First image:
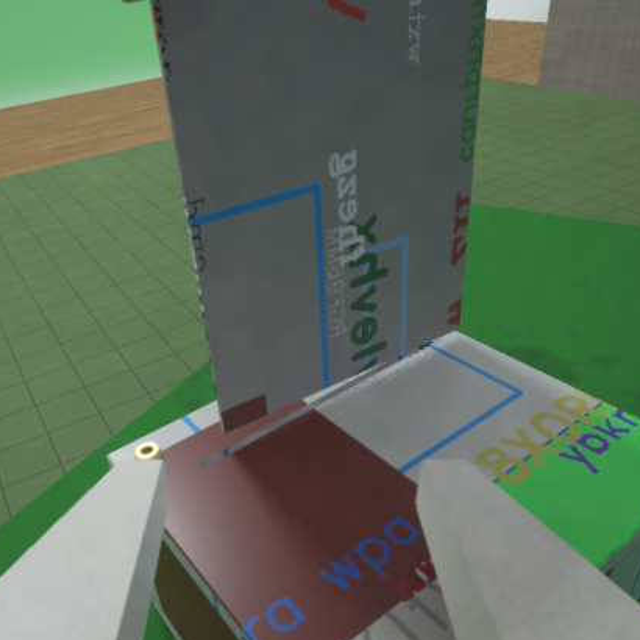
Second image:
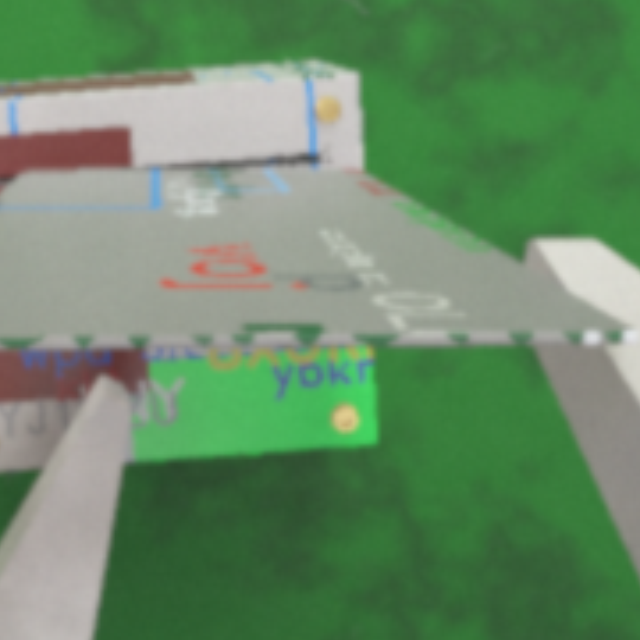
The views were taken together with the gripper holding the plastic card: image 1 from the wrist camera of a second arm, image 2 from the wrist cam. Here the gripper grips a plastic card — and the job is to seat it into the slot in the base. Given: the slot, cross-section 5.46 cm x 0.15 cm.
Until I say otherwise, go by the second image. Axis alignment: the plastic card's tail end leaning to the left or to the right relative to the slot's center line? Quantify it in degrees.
1 degree right

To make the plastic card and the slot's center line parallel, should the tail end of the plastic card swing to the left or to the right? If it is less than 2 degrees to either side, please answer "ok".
ok

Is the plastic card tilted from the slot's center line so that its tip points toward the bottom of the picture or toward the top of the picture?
down

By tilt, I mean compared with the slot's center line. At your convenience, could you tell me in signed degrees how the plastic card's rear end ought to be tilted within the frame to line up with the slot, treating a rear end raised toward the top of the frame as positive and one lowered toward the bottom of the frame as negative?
-2°

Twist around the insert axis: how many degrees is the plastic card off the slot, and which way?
4°, clockwise

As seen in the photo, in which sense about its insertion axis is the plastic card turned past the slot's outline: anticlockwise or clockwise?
clockwise

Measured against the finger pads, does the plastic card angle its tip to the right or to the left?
left
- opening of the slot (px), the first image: (327, 397)
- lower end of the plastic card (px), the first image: (351, 376)
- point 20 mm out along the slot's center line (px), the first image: (323, 301)
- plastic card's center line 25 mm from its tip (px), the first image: (348, 249)
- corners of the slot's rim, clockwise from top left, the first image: (201, 461), (425, 340), (430, 343), (206, 466)
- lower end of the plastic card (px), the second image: (191, 171)
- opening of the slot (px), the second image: (157, 169)
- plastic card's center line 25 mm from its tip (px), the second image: (199, 196)
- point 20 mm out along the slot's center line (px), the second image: (155, 193)
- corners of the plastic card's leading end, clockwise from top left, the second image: (34, 169), (347, 168), (347, 173), (34, 174)
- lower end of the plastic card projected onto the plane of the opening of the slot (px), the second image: (191, 169)
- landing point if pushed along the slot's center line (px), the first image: (351, 385)

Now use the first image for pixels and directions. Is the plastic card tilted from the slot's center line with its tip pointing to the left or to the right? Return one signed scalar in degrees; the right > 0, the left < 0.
0
